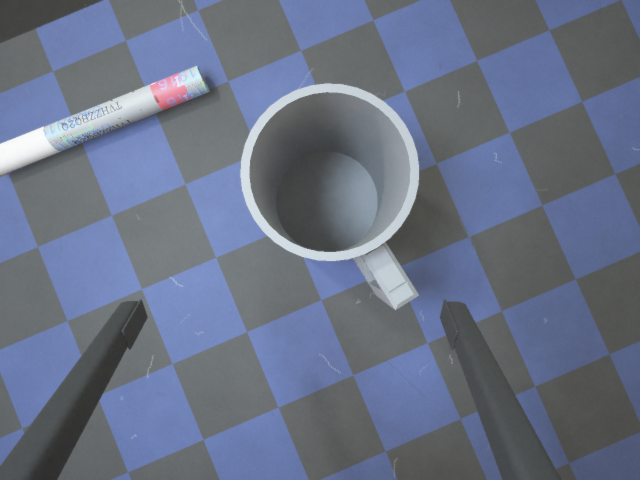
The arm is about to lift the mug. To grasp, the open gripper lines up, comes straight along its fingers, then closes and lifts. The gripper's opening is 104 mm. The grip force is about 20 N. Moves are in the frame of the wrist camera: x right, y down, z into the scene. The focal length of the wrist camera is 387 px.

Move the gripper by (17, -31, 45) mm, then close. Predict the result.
It's held firmly, and lifts cleanly.
